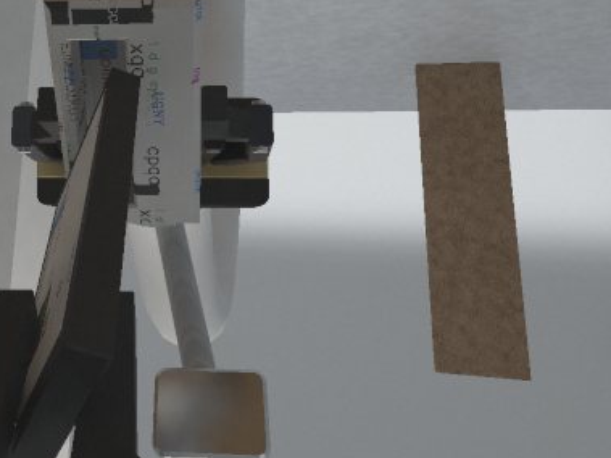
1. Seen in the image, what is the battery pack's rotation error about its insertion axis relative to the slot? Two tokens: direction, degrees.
clockwise 22.9
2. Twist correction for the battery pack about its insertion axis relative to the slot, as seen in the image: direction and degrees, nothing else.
counterclockwise 22.9°
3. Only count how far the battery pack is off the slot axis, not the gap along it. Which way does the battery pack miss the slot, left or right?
left
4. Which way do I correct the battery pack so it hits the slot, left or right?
right
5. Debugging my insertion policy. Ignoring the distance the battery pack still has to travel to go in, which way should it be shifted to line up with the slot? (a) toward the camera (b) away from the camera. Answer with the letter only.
a
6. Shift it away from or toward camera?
Toward
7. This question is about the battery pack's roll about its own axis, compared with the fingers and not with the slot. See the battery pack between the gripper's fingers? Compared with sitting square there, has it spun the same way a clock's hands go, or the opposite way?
It has spun the same way as a clock's hands, by 22.9°.
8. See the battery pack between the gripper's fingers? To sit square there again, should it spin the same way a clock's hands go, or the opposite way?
It should spin the opposite way to a clock's hands, by 22.9°.
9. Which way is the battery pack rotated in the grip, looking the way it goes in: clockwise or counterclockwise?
clockwise
